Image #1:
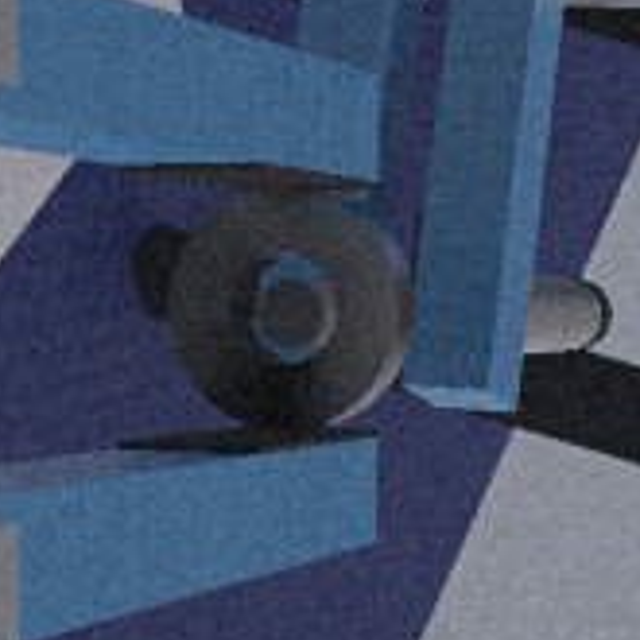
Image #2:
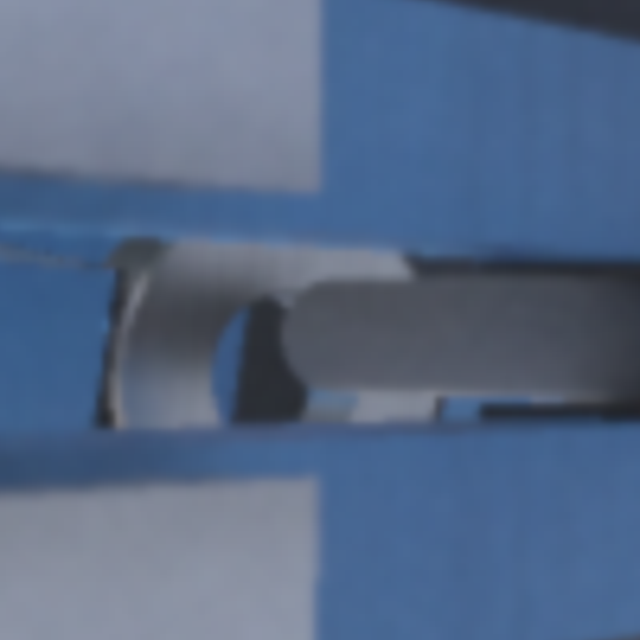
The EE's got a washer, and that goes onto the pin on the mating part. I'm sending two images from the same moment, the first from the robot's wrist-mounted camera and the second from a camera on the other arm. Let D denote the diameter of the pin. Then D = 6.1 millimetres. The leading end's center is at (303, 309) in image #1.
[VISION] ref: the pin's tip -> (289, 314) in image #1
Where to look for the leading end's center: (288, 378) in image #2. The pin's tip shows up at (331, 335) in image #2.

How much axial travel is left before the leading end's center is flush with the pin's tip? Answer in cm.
0.27 cm

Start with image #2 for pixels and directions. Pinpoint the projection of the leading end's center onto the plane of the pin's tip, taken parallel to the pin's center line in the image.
(321, 379)

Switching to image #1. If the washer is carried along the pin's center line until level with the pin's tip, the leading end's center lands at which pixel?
(315, 309)

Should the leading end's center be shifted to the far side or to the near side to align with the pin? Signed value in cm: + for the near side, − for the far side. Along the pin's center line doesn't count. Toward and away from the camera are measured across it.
-0.24

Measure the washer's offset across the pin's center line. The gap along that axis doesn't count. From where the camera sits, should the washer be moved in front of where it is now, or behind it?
behind

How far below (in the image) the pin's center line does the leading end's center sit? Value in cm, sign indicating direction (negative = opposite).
-0.04

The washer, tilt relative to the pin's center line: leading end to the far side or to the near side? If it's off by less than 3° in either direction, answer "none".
none
